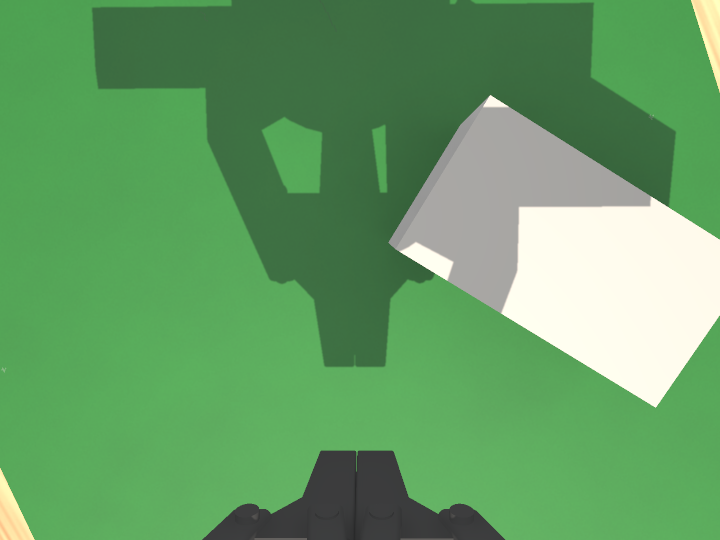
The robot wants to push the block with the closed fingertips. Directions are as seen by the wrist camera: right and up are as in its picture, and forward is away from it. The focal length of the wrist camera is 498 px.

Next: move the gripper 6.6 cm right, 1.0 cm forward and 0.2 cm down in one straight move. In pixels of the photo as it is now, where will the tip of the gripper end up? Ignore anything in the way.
(597, 474)

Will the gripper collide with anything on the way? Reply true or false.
false
